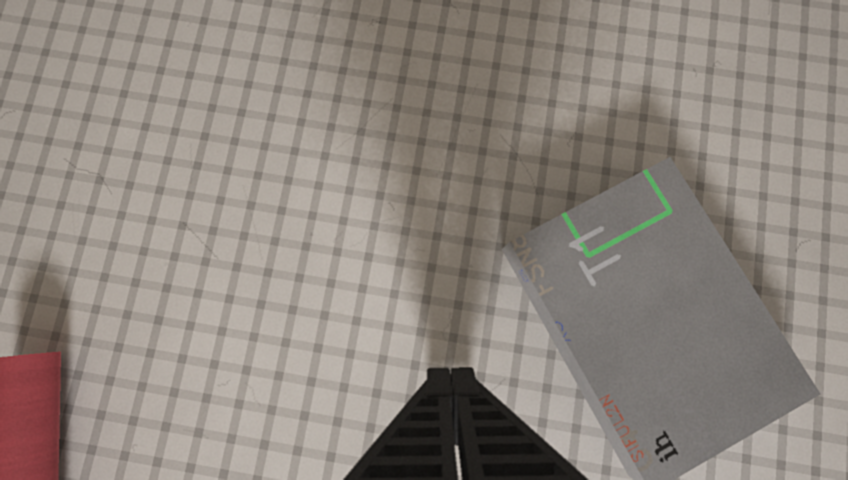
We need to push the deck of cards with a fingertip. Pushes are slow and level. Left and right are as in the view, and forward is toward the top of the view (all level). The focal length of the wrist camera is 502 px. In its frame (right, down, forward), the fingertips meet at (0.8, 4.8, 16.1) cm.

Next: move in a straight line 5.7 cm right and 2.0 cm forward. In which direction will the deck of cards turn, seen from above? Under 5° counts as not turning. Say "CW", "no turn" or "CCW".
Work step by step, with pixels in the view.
The push goes from (450, 391) to (624, 327).
In the view, it goes mostly right.
The center of mass is at (649, 316).
The push's line passes through the center of mass.
Pushing right, through the center of mass, slides it with almost no turn.
Answer: no turn
